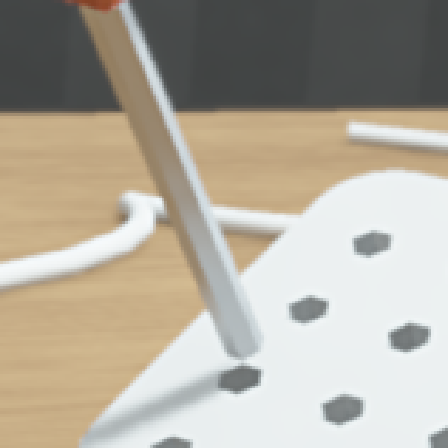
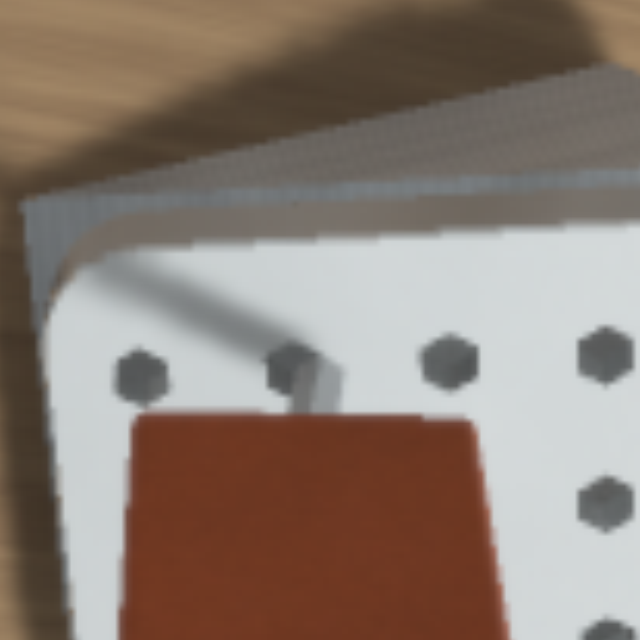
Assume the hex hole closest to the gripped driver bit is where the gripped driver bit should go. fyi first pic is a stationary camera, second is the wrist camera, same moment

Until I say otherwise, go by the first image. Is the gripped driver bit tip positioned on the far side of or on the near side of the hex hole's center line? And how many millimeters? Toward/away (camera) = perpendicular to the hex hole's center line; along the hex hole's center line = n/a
far side, 1 mm
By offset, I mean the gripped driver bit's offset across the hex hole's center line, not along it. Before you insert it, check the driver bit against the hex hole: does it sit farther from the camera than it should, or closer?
Farther
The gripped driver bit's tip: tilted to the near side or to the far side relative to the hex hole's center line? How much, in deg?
near side, 2 degrees
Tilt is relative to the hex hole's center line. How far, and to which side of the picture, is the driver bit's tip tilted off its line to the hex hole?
6° to the right
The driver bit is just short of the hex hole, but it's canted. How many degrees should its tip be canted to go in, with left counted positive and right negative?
+6°
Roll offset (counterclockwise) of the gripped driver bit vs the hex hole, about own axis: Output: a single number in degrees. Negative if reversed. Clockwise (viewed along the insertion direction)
-5
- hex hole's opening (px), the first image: (240, 379)
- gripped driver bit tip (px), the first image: (246, 349)
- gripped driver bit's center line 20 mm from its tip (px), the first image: (176, 180)
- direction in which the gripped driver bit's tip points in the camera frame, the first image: [0.33, 0.74, 0.58]
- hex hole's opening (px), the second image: (294, 370)
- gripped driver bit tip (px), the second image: (321, 379)
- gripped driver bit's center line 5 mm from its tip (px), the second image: (316, 402)
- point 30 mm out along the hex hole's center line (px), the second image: (286, 566)
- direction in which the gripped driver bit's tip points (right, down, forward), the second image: [0.09, -0.37, 0.93]
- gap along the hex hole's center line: 2 mm
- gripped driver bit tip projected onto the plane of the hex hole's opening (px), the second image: (321, 367)
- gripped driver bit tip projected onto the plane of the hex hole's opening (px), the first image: (250, 366)
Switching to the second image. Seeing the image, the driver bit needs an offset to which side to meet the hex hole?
The left
